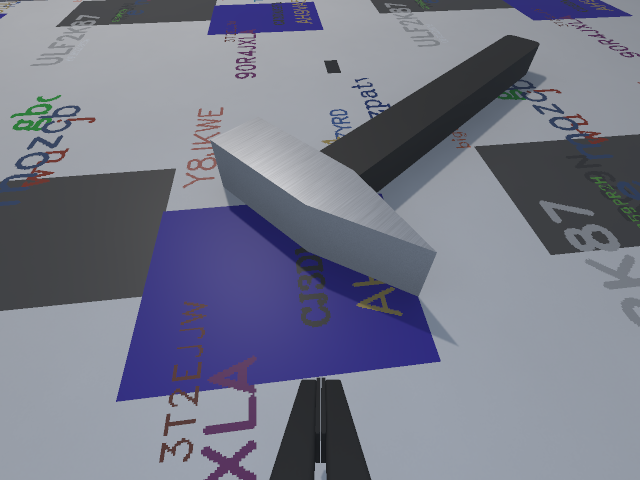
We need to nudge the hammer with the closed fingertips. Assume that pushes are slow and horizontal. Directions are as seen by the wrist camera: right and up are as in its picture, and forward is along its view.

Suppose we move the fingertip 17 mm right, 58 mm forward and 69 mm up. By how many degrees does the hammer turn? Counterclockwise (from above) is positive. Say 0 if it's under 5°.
21

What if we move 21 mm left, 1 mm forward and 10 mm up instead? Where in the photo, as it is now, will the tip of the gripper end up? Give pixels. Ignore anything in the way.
(249, 354)
